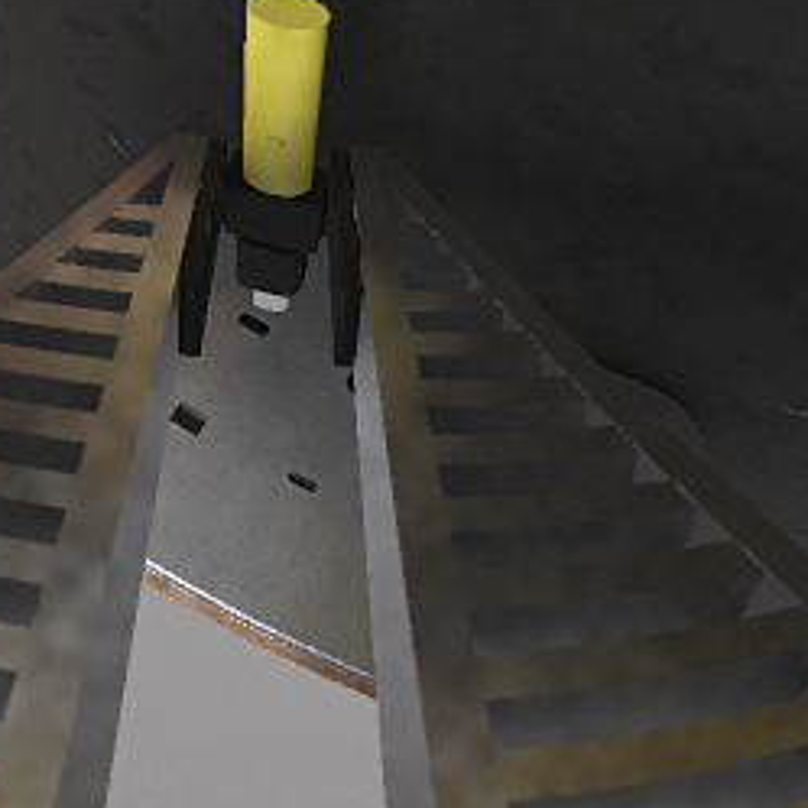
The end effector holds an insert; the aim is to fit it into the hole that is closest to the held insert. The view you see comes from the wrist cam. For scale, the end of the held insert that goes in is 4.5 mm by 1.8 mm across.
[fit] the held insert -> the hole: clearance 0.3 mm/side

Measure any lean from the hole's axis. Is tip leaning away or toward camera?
toward

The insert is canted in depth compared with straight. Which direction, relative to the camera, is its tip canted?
Toward the camera

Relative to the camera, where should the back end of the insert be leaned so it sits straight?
Toward the camera

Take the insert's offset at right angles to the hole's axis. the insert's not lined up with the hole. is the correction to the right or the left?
to the left

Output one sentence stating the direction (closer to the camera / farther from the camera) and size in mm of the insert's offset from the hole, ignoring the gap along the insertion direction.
The insert is 3.8 mm closer to the camera.

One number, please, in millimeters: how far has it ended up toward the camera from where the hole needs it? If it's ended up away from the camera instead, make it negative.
+3.8 mm

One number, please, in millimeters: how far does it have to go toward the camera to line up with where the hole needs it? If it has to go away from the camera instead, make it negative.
-3.8 mm

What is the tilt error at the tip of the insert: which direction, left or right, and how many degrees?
Right, 5°
